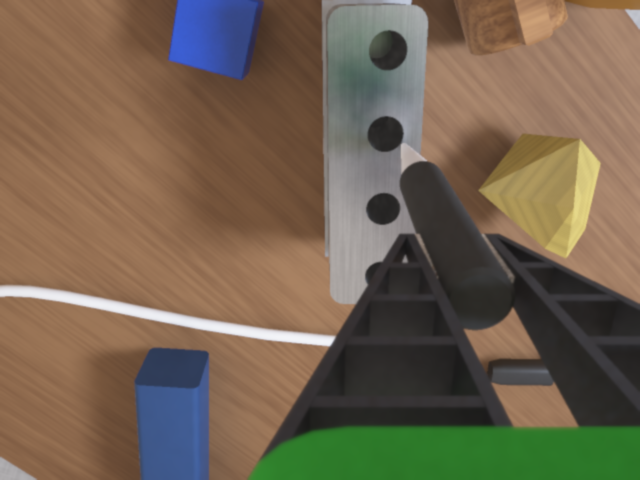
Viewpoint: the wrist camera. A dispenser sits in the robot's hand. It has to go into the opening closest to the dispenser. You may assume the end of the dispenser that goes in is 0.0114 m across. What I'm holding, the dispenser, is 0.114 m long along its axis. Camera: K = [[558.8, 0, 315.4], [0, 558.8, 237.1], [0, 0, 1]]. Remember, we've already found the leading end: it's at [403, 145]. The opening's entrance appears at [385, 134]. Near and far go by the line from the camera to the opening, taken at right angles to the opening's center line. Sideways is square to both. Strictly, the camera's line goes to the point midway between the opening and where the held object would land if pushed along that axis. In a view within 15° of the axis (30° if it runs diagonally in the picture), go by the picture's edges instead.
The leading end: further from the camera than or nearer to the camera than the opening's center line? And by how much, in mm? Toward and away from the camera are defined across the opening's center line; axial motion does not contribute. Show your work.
Leading end at [403, 145], opening at [385, 134]
Gap along the axis ≈ 1.6 mm
Pushed straight in, it lands at [403, 144]
Its miss has a component of 17.8 px further from the camera
Scale that way ≈ 2.63 px/mm
Offset = 17.8 / 2.63 = 6.8 mm
So: 6.8 mm further

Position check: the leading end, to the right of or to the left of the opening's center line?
right

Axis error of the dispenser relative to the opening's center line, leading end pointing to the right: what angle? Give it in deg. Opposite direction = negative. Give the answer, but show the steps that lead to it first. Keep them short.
Leading end at [403, 145]
50 mm back along its center line: [425, 189]
If it were straight, that would be at [428, 189]
The difference has a component of 3.2 px to the left
At about 3.6 px/mm, that's 3.2 / 3.6 = 0.9 mm
Its rear end leans asin(0.9 / 50) = 1° that way, so its leading end points to the right
So: +1

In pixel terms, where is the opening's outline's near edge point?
[377, 118]

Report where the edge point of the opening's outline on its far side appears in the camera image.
[393, 149]

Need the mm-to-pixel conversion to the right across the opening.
2.8

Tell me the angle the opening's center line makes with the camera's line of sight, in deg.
14
